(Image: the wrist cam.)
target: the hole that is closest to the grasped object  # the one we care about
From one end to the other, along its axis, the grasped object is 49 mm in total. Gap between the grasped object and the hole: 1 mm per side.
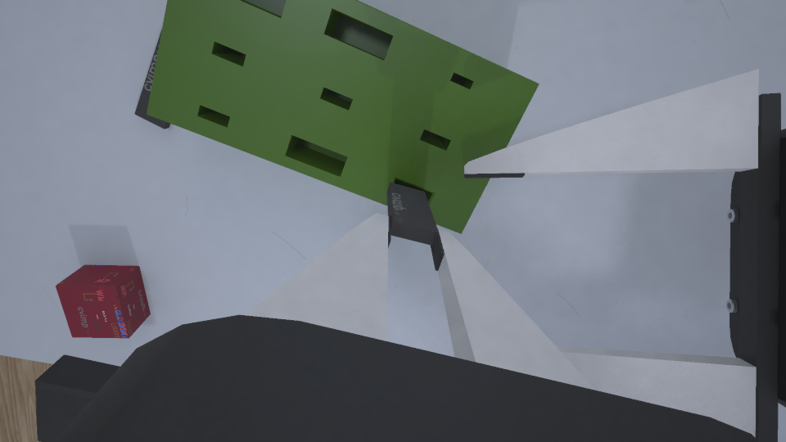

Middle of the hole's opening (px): (411, 193)
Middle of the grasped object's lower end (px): (405, 192)
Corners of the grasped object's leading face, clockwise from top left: (389, 182), (424, 191), (421, 201), (386, 192)
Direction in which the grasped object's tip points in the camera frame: [-0.03, -0.36, 0.93]
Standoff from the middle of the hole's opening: 1.5 mm
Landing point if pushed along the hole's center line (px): (405, 191)

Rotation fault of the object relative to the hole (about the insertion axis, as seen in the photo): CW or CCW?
CCW

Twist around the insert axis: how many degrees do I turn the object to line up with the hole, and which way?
6°, clockwise

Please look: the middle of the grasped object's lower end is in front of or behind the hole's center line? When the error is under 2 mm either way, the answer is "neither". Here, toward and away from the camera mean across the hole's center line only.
neither

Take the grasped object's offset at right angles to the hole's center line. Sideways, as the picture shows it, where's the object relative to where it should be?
Too far left
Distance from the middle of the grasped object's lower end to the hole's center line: 2.9 mm
